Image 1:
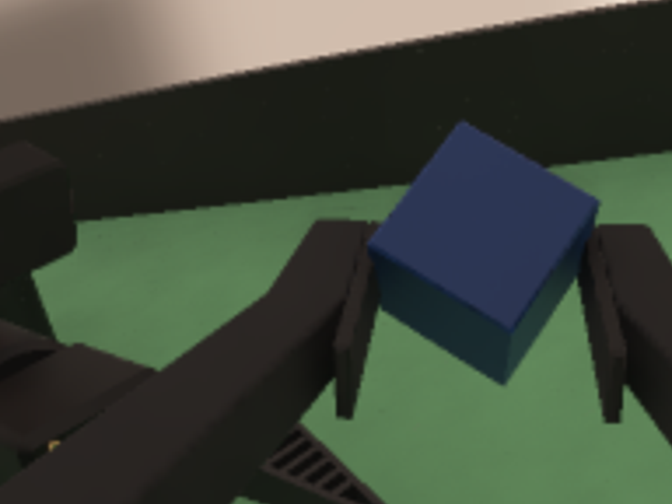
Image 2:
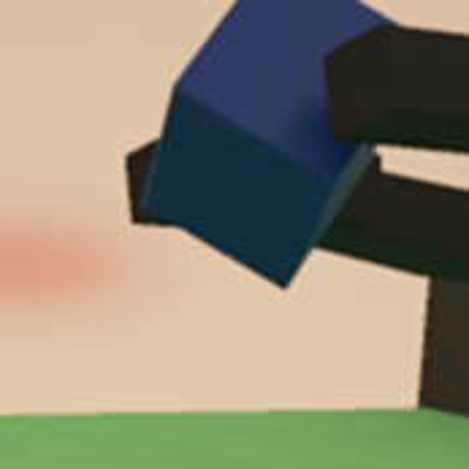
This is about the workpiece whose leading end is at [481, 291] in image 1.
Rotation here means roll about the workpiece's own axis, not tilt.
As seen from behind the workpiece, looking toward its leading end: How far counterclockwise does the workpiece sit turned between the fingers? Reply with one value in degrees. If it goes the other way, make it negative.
-32

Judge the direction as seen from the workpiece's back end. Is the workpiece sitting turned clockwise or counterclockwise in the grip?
clockwise

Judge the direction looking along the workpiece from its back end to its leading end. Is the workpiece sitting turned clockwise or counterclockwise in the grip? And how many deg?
clockwise, 32 degrees

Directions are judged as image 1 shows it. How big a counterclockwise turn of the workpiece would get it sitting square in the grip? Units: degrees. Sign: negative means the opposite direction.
32
